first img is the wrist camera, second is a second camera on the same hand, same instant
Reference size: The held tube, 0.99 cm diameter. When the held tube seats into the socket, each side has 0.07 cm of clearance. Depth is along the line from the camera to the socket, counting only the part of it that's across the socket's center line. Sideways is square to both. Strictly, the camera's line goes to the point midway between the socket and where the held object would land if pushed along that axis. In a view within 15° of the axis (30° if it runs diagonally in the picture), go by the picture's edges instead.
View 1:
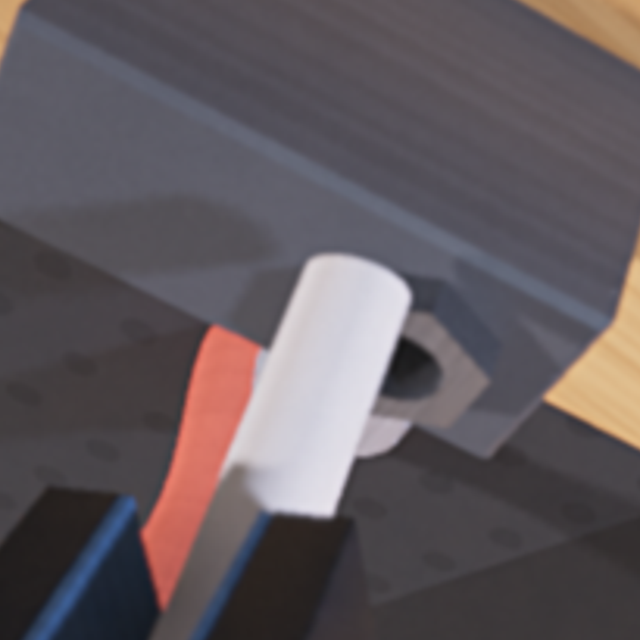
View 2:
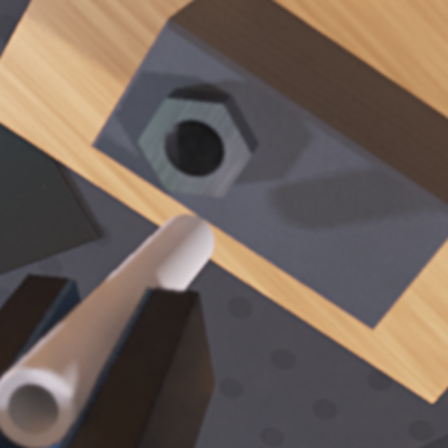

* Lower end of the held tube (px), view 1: (357, 284)
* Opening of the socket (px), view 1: (390, 366)
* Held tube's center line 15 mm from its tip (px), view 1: (299, 433)
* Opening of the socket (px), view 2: (194, 148)
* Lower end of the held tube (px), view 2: (187, 240)
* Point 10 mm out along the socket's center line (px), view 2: (173, 175)
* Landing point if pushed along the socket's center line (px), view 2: (194, 229)
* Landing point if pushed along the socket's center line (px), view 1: (371, 256)

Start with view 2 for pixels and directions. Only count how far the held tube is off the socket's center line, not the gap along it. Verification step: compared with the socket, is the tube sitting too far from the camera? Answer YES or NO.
YES

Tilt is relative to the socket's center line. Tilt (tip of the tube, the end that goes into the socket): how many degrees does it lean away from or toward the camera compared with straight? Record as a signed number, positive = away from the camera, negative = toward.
11°

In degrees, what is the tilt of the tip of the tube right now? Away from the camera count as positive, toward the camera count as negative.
+11°
